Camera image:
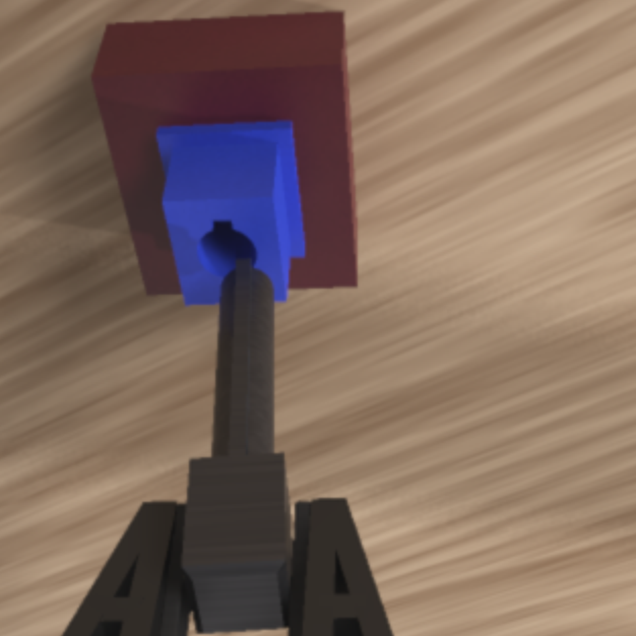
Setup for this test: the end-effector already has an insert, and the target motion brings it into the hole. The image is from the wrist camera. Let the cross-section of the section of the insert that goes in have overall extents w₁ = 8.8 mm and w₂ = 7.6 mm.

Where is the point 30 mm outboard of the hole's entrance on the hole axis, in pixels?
(208, 399)
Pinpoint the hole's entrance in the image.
(227, 253)
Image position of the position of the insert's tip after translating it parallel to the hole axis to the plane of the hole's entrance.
(249, 269)
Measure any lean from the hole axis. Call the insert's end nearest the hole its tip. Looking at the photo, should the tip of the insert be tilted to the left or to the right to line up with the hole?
To the right.
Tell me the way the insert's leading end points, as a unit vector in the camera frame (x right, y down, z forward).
[-0.05, -0.73, 0.68]
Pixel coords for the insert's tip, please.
(247, 288)
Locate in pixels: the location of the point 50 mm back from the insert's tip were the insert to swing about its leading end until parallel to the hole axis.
(217, 565)
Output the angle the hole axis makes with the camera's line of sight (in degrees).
37°
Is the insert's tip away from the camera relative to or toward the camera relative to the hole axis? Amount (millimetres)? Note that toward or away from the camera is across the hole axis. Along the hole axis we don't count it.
Away, 2 mm
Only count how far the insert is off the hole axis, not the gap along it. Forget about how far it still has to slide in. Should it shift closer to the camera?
Yes
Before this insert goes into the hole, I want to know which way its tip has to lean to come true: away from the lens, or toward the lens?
Toward the lens
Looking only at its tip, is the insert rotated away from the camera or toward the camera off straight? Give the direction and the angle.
Away from the camera, 6°
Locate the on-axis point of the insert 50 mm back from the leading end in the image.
(241, 535)
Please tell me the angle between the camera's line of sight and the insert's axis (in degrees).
32°
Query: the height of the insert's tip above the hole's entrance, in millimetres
4 mm
